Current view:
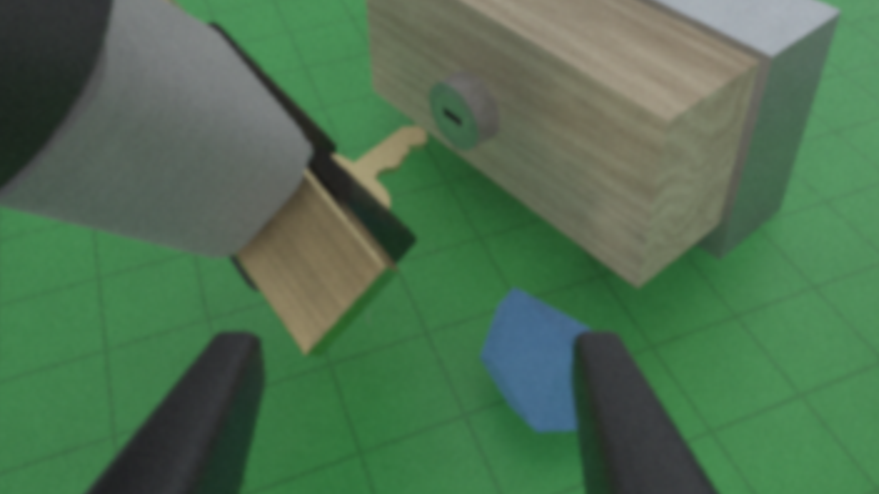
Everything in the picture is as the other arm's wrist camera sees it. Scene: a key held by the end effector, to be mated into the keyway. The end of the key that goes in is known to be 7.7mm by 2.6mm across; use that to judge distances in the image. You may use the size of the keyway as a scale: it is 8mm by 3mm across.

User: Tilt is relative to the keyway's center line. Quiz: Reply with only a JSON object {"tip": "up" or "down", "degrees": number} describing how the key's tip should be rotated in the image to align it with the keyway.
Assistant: {"tip": "down", "degrees": 7}
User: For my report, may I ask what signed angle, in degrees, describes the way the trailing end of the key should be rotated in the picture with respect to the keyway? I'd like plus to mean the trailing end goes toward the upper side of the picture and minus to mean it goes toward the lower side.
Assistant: +7°
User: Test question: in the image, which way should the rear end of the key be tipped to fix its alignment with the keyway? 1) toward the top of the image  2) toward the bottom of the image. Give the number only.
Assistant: 1
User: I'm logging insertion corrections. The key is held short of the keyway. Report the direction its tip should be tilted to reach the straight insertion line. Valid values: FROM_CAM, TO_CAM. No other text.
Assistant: TO_CAM
